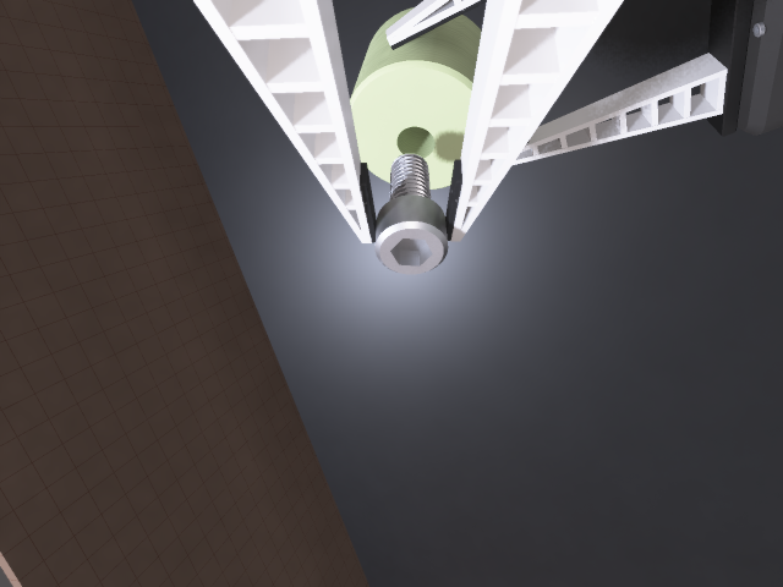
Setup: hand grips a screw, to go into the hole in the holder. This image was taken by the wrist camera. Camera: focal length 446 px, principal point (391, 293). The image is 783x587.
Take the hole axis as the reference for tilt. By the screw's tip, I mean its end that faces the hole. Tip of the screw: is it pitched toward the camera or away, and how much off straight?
Away, 7°
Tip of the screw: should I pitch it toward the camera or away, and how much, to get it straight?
Toward, 7°
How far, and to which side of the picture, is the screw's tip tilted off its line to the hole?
7° to the left
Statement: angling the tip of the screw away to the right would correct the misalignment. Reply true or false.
true
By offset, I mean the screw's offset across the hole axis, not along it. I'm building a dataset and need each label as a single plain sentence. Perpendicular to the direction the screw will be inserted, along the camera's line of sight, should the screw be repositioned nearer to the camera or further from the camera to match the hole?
It should be repositioned further from the camera.
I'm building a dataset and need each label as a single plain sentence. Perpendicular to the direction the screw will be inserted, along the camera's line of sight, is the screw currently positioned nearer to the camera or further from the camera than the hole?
It is positioned nearer to the camera.
